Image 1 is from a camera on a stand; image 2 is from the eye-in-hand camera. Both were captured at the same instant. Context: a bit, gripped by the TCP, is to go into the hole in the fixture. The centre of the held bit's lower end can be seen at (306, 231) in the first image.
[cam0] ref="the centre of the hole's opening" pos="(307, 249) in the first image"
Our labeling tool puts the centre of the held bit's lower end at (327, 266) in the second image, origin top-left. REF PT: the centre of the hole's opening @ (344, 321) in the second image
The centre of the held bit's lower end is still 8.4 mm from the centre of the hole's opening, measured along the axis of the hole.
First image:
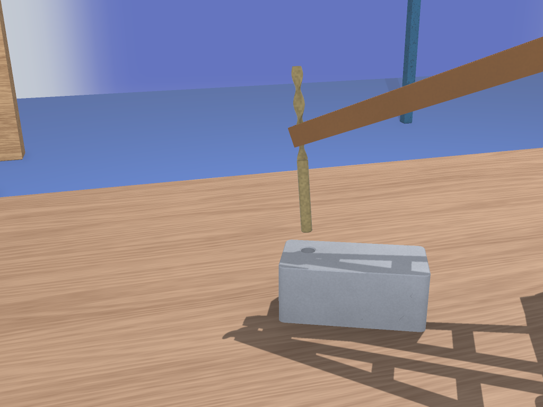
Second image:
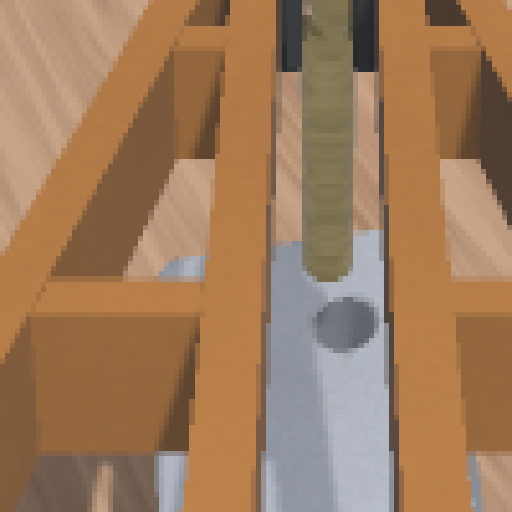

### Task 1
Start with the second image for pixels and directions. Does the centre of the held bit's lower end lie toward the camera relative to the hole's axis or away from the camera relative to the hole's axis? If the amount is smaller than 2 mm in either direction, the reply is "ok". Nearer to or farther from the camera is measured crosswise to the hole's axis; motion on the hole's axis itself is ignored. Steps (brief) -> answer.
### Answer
The second image: leading end at (327, 266), hole at (344, 321)
The first image: leading end at (306, 231), hole at (307, 249)
Let g be the gap along the axis, d the offset away from the second image's camera, and s the offset to the right in the second image
s ≈ -0.1 mm
In the second image it looks 5.3 mm out along the axis: 0.57 g + 0.82 d = 5.3
In the first image it looks 7.6 mm out along the axis: 0.91 g - 0.03 d + 0.42 s = 7.6
Solving: g = 8.4 mm, d = 0.6 mm
Final answer: ok
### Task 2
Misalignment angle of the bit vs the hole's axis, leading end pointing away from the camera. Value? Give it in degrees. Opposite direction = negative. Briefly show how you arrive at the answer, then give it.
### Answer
Leading end at (327, 266)
30 mm back along its center line: (328, 29)
If it were straight, that would be at (272, 56)
The difference has a component of 15.8 px away from the camera
At about 8.87 px/mm, that's 15.8 / 8.87 = 1.8 mm
Its top leans asin(1.8 / 30) = 3° that way, so its leading end points toward the camera
Final answer: -3
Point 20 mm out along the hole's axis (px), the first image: (308, 205)
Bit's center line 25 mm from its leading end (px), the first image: (303, 172)
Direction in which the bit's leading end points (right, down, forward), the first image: [0.07, 0.98, 0.19]
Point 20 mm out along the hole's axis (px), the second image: (311, 195)
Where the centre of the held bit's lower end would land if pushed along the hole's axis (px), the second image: (341, 317)
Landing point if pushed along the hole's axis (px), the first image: (306, 249)
